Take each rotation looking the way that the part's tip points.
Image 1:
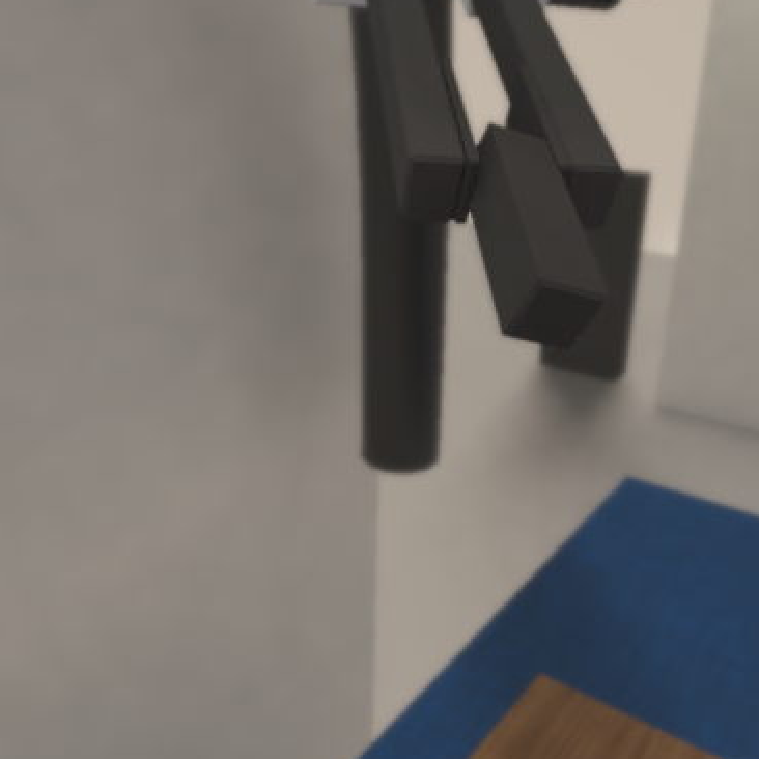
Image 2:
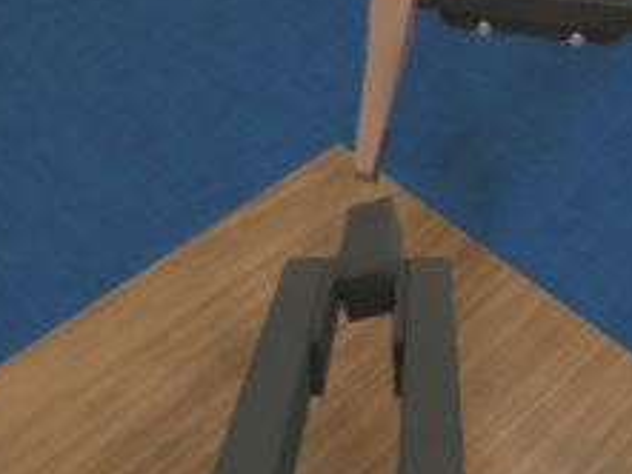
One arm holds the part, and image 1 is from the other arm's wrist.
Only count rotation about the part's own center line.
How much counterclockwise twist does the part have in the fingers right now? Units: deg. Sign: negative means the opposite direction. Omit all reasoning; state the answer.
+14.9

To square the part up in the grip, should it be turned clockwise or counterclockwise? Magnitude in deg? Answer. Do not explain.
Clockwise, 14.9°
